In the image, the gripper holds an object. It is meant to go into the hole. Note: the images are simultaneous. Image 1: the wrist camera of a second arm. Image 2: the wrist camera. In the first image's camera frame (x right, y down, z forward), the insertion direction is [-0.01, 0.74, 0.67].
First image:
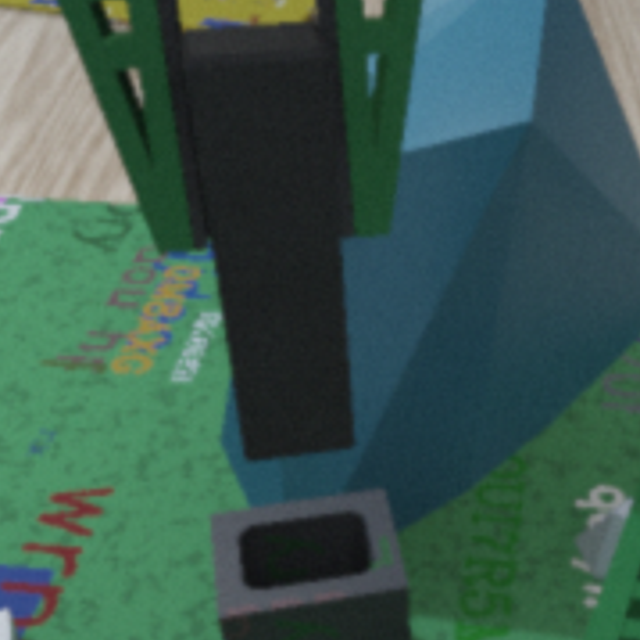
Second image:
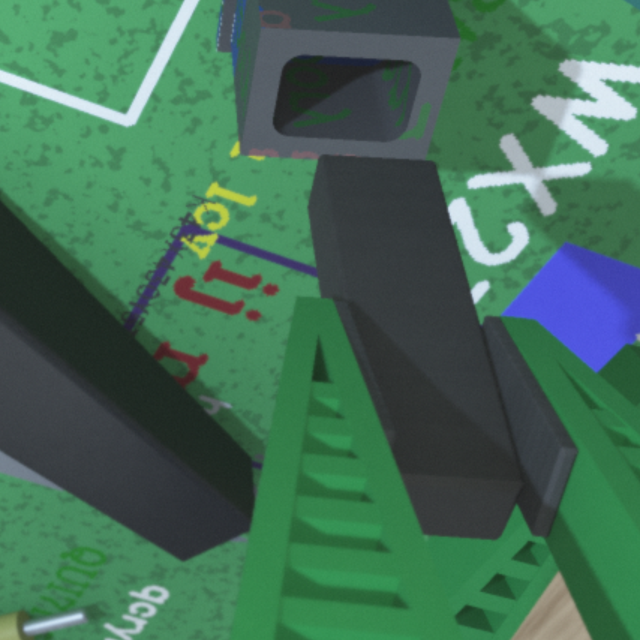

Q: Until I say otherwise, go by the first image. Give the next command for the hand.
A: It's lined up and straight, so guide it straight in.
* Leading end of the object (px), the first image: [297, 437]
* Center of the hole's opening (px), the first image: [305, 549]
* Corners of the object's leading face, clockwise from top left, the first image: [245, 426], [342, 413], [350, 449], [250, 462]
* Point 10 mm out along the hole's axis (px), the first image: [299, 498]
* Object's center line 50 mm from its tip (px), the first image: [255, 64]
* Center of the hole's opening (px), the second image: [345, 99]
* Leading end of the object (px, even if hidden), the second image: [369, 182]
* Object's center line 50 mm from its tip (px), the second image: [434, 489]
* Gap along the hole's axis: 20.1 mm
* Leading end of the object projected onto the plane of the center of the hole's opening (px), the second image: [351, 95]
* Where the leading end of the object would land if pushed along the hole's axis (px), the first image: [310, 545]
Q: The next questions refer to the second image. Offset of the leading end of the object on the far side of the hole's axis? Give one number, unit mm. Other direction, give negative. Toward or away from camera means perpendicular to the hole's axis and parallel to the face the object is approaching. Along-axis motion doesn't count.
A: -0.4
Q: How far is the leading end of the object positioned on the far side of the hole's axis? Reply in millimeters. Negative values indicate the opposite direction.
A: -0.4
